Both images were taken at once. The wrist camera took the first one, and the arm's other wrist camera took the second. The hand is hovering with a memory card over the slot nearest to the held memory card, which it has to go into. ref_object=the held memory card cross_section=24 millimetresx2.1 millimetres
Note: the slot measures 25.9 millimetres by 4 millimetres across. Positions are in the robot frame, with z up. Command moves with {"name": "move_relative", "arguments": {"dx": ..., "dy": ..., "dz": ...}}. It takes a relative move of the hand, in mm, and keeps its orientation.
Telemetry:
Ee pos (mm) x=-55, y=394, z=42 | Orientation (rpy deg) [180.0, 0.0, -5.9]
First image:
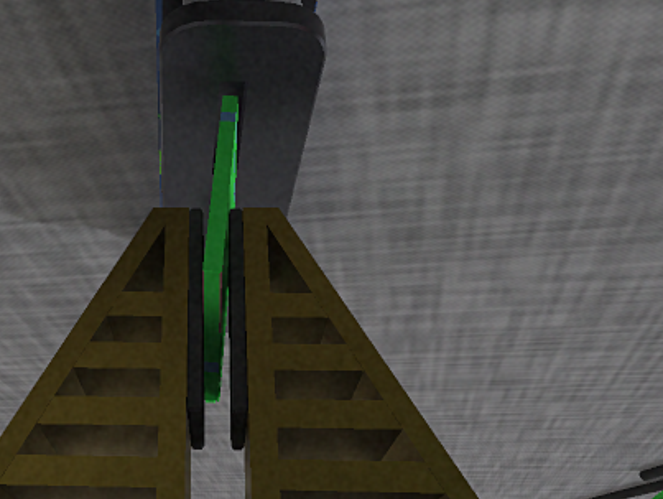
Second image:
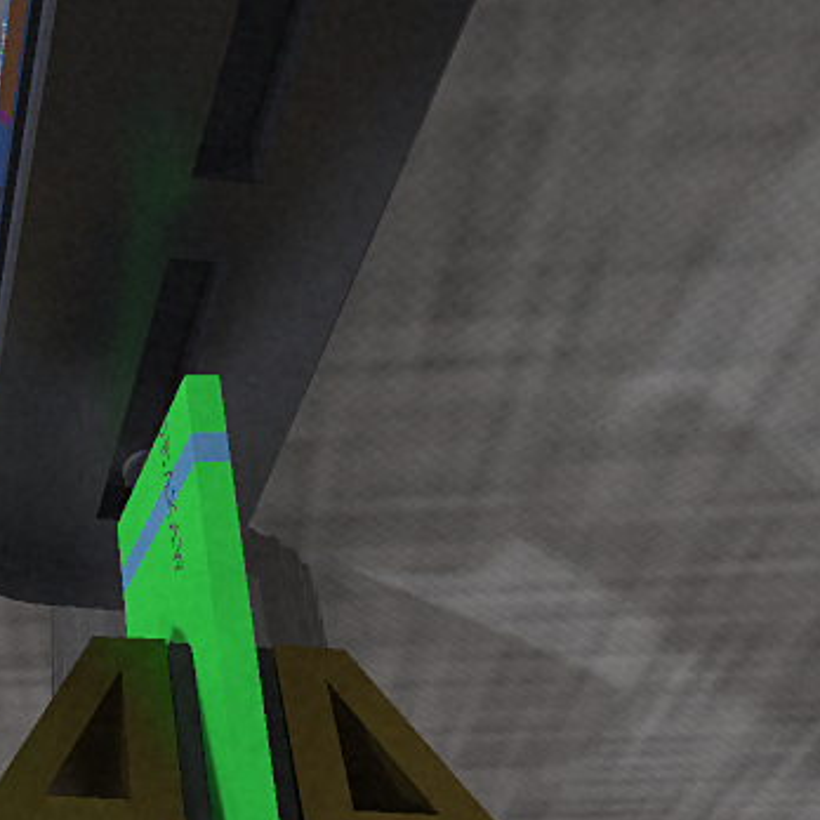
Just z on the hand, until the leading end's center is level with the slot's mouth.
{"name": "move_relative", "arguments": {"dx": 0, "dy": 0, "dz": -5}}

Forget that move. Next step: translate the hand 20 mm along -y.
{"name": "move_relative", "arguments": {"dx": 0, "dy": -20, "dz": 0}}
